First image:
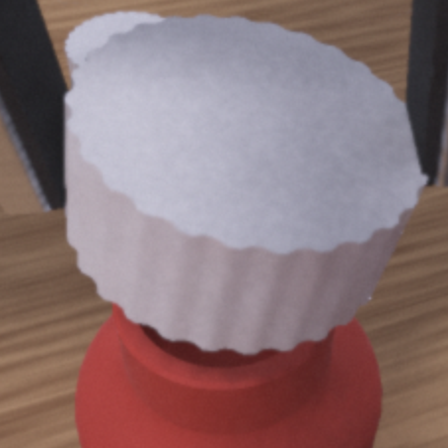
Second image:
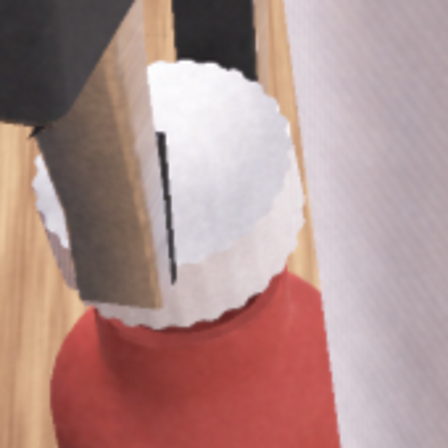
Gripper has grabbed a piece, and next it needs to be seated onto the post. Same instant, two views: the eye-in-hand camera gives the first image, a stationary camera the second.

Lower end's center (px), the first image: x=232, y=220
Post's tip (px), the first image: x=226, y=289
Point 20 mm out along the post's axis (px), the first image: x=219, y=154
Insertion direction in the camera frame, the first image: [-0.05, 0.68, 0.73]
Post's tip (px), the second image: x=189, y=273
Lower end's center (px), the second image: x=179, y=220
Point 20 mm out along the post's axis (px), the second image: x=175, y=168
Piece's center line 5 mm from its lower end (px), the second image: x=174, y=199
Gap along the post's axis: 1.12 cm
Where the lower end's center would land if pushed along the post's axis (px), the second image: x=187, y=278
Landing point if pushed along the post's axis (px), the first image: x=234, y=288

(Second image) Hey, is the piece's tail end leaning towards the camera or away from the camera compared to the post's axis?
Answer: Towards

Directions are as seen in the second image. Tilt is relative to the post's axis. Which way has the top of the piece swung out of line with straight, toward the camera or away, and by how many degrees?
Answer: Toward the camera, 10°

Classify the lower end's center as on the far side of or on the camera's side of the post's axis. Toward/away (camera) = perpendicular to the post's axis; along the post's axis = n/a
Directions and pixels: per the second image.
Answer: Camera's side

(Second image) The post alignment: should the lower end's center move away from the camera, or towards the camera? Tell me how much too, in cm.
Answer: Away, 0.08 cm

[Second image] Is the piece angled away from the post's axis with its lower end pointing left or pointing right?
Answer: Right

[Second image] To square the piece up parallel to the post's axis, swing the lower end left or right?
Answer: Left

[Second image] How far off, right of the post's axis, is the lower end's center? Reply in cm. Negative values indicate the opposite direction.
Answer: -0.04

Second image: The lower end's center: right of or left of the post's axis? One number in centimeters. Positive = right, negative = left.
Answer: -0.04
